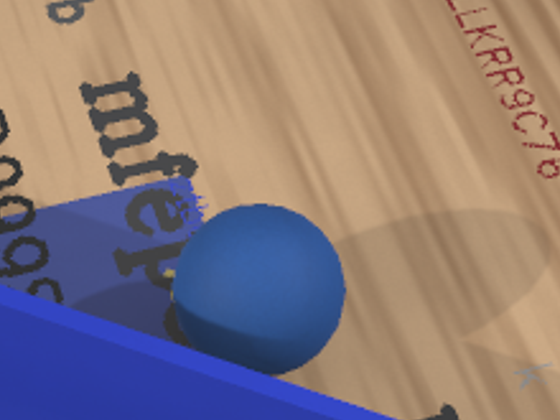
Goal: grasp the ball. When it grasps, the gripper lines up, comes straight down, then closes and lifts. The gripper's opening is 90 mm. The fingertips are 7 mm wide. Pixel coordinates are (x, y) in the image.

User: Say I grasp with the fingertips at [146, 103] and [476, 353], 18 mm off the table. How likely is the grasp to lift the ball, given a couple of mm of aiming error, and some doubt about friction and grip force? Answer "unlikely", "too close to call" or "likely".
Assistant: unlikely
